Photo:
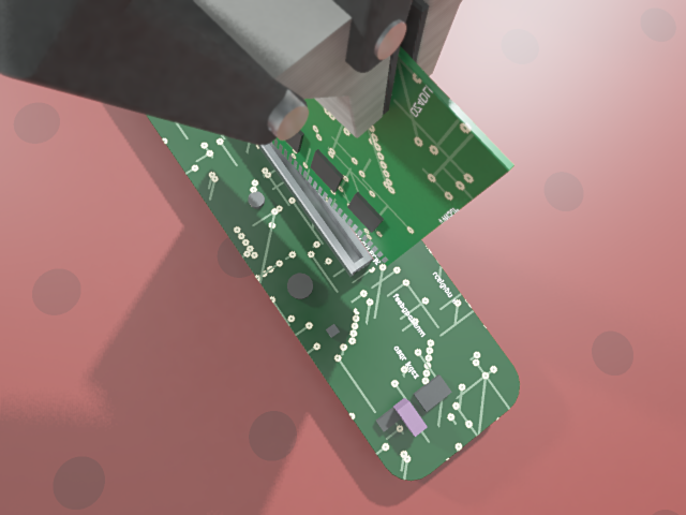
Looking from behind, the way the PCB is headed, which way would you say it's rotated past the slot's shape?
Counterclockwise.
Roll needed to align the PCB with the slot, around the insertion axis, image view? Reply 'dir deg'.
cw 8
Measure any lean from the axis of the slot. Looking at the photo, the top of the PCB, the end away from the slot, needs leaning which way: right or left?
left
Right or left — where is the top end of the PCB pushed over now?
It is pushed over to the right.
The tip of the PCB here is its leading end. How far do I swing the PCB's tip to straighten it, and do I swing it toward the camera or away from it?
5°, away from the camera
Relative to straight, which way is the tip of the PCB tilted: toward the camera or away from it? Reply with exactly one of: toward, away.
toward
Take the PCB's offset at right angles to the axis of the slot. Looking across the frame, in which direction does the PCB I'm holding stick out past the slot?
To the right.
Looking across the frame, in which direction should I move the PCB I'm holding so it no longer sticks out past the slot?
To the left.
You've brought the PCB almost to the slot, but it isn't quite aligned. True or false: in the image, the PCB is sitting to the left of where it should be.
False
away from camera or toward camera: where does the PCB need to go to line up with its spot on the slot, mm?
away from camera, 6 mm
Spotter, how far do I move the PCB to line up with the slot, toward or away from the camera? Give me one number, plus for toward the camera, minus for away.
-6 mm
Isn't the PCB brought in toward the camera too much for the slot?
Yes
